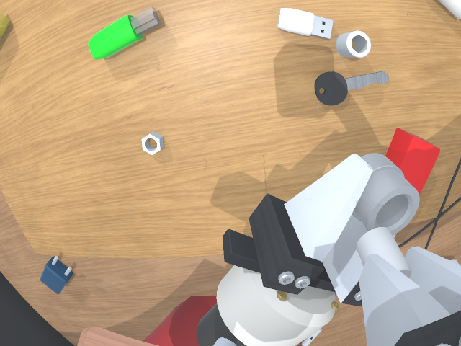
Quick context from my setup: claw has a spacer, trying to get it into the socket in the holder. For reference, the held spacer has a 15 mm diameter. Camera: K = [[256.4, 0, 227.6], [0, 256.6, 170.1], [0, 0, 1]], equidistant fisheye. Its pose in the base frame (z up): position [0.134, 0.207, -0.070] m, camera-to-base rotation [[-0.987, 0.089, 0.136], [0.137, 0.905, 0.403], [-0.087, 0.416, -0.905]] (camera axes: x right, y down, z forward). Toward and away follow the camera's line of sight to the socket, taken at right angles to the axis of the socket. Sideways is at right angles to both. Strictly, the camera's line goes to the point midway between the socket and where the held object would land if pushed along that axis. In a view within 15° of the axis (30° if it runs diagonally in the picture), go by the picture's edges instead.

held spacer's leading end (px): [373, 240]
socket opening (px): [394, 213]
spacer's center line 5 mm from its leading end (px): [378, 250]
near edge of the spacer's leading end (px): [366, 232]
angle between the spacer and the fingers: 10 degrees
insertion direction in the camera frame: [-0.05, -0.49, 0.87]
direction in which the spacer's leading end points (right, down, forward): [0.02, -0.53, 0.85]
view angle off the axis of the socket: 55 degrees
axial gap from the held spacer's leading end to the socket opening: 1 mm
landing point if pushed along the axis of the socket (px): [371, 238]
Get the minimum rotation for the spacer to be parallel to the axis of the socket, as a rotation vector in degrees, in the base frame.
[3, -4, 1]
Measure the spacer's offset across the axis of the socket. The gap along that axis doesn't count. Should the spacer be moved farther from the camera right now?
No
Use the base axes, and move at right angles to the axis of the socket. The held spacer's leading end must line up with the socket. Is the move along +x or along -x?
-x
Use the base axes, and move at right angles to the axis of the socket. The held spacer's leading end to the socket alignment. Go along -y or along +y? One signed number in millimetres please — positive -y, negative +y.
10
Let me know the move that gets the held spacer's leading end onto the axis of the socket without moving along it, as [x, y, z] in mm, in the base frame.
[-8.2, -10.4, 0.0]
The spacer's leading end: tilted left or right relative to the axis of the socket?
right
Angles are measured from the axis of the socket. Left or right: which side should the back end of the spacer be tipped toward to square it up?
Right
